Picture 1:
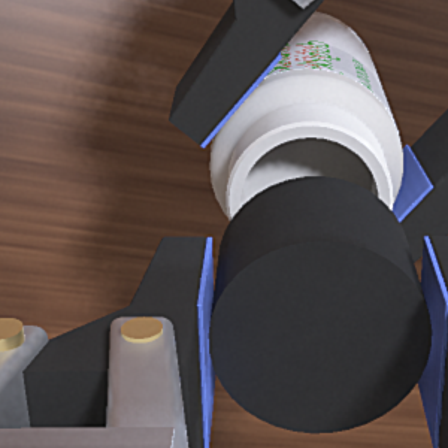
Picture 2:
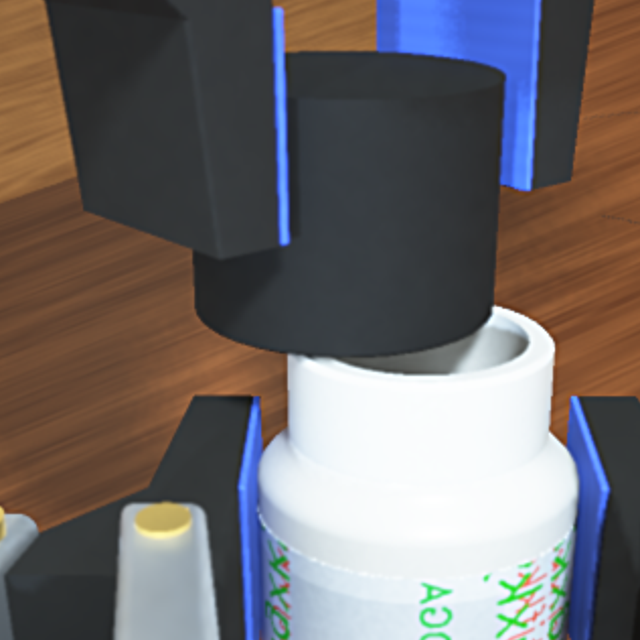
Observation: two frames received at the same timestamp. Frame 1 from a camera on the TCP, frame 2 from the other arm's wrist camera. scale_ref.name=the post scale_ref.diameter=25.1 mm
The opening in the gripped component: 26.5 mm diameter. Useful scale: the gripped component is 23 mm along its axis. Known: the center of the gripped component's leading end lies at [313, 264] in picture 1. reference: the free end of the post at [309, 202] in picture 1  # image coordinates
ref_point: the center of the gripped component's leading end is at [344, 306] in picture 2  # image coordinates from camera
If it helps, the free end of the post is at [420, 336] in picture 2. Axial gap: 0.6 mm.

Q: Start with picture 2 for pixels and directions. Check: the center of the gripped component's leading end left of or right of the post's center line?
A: Left
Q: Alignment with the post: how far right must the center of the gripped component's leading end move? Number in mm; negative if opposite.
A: 7.3
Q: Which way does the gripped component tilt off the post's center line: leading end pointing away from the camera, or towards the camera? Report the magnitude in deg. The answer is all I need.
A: 0°
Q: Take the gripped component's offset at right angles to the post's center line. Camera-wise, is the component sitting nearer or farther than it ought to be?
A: farther
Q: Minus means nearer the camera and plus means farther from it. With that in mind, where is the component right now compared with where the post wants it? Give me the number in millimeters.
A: +7.0 mm
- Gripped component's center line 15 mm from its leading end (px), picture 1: [318, 313]
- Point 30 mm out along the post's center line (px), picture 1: [318, 302]
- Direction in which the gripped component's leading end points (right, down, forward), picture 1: [-0.02, -0.41, 0.91]
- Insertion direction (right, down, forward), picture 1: [-0.02, -0.42, 0.91]
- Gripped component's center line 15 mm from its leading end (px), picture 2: [345, 154]
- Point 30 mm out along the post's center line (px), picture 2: [428, 0]
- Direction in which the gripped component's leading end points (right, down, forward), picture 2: [-0.01, 0.91, 0.41]
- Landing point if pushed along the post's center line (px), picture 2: [344, 311]
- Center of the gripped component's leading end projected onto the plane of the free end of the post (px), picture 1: [313, 262]
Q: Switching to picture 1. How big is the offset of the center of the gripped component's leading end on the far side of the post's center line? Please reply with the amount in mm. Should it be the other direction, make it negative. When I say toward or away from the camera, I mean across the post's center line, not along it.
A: 10.2
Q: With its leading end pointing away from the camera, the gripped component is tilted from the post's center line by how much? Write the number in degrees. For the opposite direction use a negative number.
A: 0
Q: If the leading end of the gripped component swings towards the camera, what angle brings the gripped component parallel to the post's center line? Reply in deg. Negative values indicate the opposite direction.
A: 0
